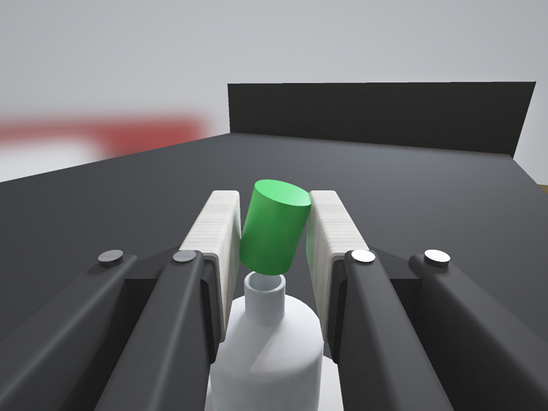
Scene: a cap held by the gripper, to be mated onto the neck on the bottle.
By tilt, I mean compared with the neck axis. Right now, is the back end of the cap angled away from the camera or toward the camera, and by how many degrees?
Toward the camera, 2 degrees
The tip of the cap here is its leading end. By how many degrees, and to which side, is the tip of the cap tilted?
15° to the left
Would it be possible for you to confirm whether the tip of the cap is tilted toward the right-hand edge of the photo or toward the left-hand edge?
It is tilted toward the left-hand edge.
